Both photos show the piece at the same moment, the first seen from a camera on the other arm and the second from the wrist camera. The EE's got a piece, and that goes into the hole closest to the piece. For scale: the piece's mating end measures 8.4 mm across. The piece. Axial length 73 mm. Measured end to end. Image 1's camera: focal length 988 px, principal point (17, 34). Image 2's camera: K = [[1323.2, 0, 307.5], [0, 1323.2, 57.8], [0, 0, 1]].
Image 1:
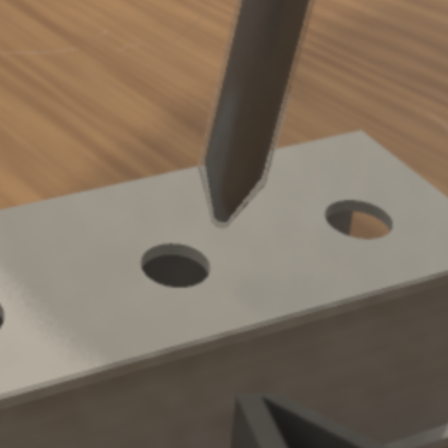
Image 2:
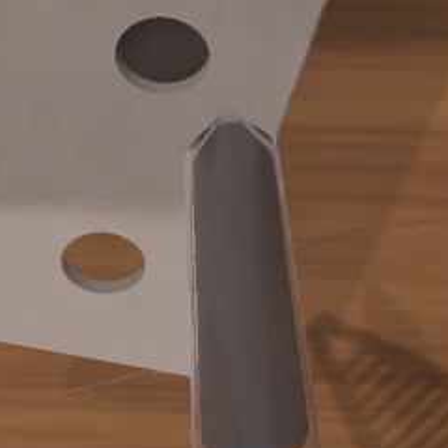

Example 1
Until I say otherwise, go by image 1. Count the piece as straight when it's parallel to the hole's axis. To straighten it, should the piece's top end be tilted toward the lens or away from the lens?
Toward the lens, 2 degrees.
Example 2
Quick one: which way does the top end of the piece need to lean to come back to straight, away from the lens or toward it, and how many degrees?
Toward the lens, 2°
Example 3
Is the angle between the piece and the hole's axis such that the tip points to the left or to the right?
Left
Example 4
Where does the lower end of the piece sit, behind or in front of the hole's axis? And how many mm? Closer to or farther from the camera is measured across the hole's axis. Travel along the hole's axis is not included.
In front, 5 mm
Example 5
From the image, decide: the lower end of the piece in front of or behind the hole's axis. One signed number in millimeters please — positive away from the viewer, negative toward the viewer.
-5
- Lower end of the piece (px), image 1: (219, 223)
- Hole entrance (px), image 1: (175, 264)
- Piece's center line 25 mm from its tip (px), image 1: (264, 44)
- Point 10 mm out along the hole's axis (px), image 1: (179, 203)
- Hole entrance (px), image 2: (162, 56)
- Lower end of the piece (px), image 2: (229, 119)
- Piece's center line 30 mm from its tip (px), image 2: (246, 328)
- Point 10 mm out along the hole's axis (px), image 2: (155, 117)
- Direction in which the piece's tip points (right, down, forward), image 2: [-0.09, -0.47, 0.88]
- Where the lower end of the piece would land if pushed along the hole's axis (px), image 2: (232, 53)
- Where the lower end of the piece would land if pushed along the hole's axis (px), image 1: (214, 291)
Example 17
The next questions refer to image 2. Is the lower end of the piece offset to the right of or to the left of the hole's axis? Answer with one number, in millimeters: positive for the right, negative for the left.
7
